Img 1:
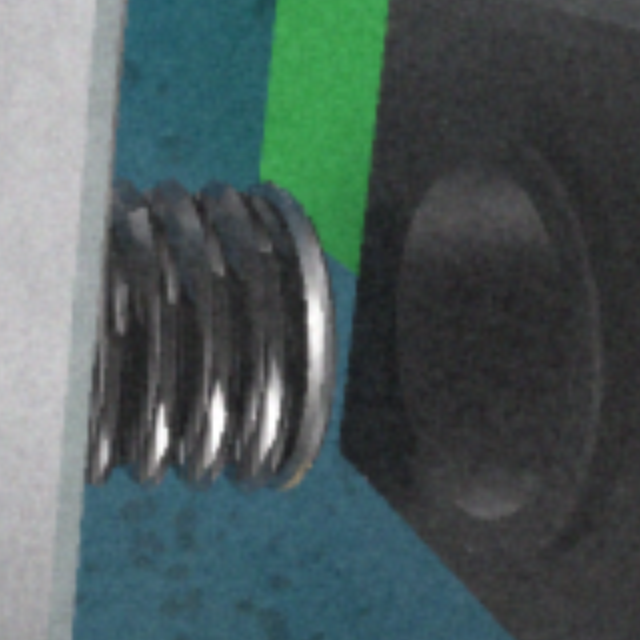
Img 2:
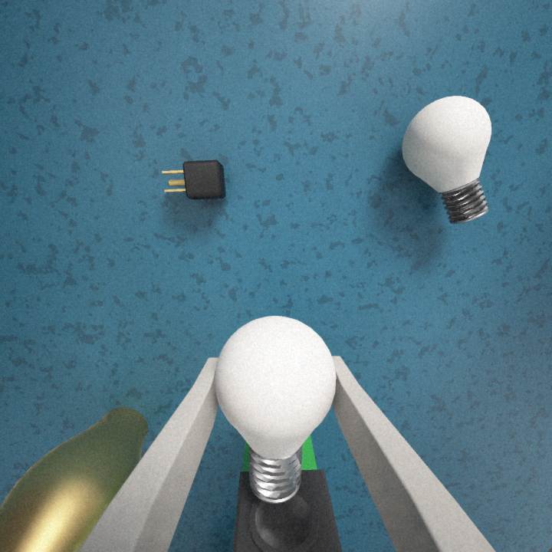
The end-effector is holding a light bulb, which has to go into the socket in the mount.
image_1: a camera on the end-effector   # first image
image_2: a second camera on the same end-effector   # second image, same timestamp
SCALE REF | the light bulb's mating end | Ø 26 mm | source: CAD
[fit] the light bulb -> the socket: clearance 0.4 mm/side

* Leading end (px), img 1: [280, 335]
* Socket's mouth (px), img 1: [472, 337]
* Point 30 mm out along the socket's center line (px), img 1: [81, 326]
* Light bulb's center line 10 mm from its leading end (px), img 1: [160, 332]
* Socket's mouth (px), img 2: [283, 517]
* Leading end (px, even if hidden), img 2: [275, 479]
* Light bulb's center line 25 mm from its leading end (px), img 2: [275, 437]
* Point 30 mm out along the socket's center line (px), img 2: [284, 465]
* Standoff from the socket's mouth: 11 mm
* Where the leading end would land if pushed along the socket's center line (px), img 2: [275, 497]
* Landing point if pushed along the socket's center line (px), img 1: [411, 339]
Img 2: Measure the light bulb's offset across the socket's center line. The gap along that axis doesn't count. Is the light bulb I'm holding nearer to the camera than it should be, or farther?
It's farther than it should be.
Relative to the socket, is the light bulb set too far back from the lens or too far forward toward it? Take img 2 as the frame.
Too far back from the lens, 9 mm.
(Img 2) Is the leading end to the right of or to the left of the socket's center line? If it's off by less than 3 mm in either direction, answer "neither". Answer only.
Left
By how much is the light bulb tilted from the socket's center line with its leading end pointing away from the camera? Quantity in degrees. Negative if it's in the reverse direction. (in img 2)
0
